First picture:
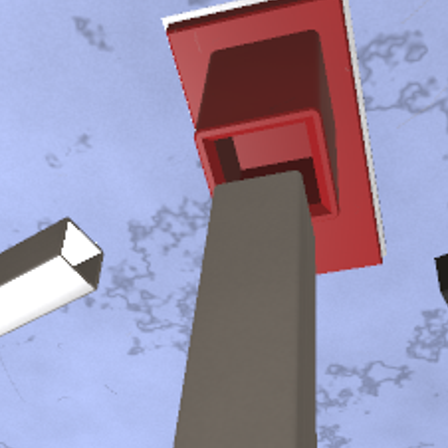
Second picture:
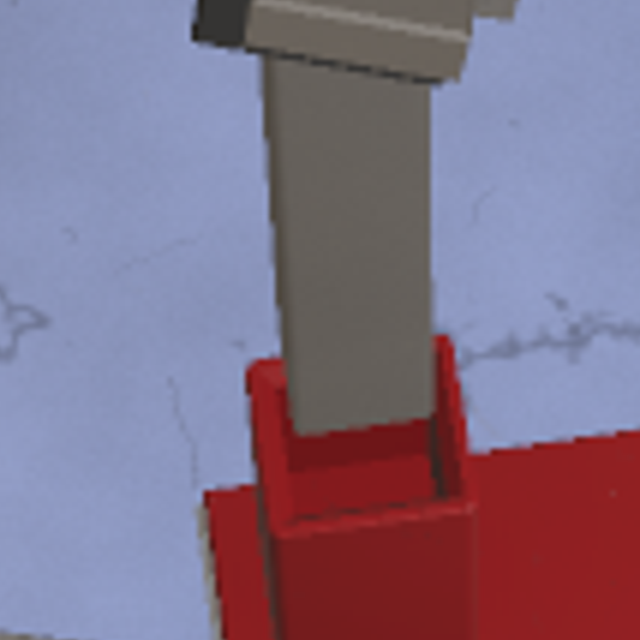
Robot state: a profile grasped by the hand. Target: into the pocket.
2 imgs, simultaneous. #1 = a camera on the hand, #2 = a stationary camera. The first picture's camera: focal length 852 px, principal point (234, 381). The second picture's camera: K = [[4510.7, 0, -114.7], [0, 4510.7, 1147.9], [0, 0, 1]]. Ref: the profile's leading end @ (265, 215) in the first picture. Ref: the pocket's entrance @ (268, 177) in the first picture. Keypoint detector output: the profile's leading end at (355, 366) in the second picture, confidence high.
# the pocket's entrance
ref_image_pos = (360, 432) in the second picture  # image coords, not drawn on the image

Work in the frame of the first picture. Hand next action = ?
It's lined up and straight, so push it straight in.

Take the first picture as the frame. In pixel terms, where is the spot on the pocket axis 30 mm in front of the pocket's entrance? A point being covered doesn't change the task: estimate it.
(262, 274)

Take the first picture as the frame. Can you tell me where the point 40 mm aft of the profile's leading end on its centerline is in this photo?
(254, 375)

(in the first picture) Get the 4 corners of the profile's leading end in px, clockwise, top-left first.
(212, 185), (300, 169), (316, 244), (233, 258)

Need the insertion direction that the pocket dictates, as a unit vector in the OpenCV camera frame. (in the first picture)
[0.06, -0.69, 0.72]

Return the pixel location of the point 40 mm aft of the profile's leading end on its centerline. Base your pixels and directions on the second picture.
(345, 145)

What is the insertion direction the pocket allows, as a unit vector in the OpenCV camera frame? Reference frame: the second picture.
[0.12, 0.39, 0.91]

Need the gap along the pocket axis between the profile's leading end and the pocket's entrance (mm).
13 mm

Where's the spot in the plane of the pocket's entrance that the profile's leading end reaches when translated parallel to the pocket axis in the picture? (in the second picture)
(358, 433)

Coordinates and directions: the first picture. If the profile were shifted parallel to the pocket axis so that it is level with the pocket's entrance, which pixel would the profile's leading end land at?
(268, 175)
